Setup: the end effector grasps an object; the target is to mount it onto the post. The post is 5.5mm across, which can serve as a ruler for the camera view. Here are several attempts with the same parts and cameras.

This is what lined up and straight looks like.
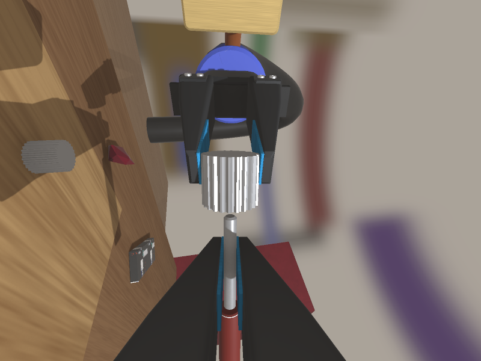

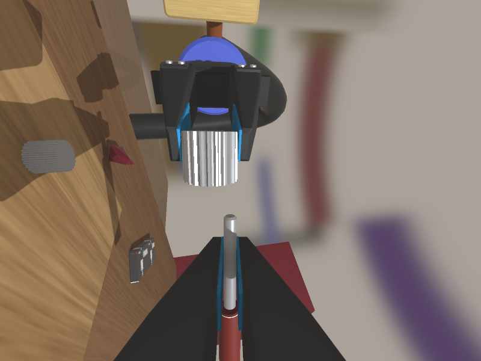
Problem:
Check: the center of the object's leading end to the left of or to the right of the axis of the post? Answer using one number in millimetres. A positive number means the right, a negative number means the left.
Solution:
-7.9
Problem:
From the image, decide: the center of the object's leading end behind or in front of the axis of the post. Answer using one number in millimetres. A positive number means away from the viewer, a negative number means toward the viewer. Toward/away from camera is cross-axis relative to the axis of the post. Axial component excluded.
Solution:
6.1
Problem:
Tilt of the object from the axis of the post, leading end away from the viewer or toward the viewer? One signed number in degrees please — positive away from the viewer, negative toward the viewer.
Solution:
0
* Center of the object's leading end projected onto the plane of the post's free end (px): [211, 210]
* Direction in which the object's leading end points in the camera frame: [-0.02, 0.97, 0.24]
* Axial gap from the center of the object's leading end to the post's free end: 14.1 mm

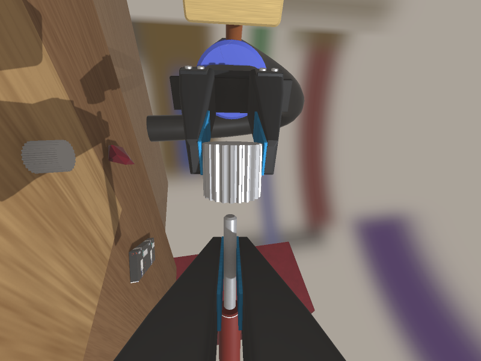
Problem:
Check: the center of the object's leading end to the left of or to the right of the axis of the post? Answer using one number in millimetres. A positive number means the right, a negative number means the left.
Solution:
0.8
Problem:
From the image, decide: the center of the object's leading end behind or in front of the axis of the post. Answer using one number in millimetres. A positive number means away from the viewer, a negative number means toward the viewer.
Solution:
-1.3
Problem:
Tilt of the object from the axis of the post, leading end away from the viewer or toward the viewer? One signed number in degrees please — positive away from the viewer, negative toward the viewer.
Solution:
0
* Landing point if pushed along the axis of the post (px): [232, 217]
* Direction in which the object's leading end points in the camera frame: [-0.02, 0.97, 0.24]
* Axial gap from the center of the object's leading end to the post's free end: 10.0 mm

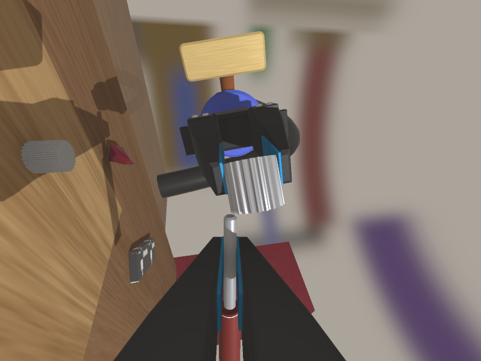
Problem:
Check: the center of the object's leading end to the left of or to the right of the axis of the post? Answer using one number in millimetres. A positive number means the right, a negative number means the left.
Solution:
11.4
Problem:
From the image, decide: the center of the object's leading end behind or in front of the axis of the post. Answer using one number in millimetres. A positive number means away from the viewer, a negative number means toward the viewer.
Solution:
1.8
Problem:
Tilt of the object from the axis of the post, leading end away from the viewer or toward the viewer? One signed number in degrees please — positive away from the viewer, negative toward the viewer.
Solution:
-12
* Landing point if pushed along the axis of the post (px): [257, 214]
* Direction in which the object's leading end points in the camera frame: [0.18, 0.98, 0.03]
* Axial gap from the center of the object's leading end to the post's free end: 3.3 mm

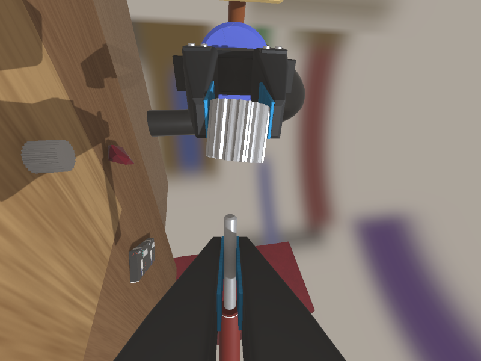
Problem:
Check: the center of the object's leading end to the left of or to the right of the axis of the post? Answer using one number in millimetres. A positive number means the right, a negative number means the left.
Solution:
1.7
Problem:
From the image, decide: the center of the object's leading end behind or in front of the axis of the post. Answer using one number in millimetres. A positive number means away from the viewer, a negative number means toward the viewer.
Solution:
0.2
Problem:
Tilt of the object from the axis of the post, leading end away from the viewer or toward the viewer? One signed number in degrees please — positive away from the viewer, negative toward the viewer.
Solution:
-3
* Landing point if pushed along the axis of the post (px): [234, 215]
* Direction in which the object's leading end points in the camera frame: [-0.11, 0.98, 0.18]
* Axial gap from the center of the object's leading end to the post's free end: 23.9 mm

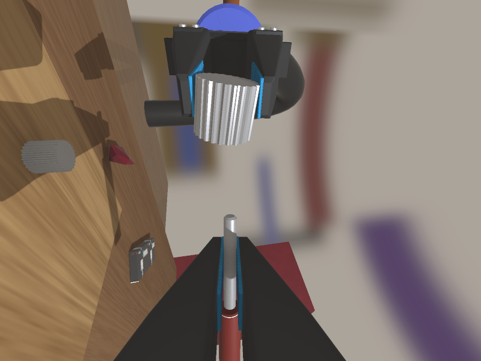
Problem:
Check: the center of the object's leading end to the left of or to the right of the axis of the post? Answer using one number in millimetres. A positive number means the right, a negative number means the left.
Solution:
-3.1
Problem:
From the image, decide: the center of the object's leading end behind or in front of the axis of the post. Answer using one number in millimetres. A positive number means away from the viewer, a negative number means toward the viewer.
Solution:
5.0
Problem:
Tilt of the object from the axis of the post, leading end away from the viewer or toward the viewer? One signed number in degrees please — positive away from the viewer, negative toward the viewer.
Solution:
19
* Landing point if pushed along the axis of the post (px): [222, 211]
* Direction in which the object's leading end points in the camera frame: [-0.15, 0.83, 0.54]
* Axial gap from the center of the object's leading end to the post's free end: 33.3 mm
